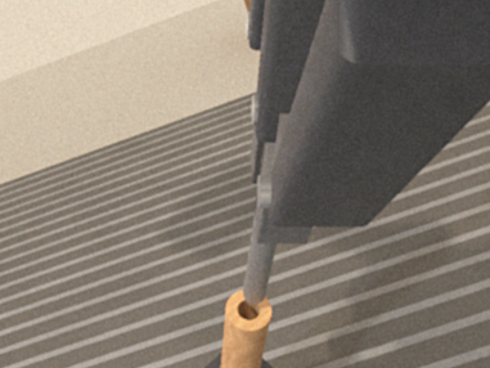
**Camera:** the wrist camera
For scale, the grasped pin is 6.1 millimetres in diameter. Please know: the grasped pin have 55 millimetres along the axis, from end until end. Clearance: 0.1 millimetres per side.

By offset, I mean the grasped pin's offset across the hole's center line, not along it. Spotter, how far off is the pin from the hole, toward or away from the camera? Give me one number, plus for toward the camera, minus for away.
-2.9 mm
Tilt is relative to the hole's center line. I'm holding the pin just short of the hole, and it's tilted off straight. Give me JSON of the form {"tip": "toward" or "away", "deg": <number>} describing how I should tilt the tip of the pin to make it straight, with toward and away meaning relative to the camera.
{"tip": "toward", "deg": 3}
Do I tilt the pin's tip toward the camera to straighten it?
Yes.
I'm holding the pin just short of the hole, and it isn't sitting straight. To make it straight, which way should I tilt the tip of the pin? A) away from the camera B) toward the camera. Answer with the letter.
B
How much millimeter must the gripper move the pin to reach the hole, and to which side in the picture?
0.8 mm to the left
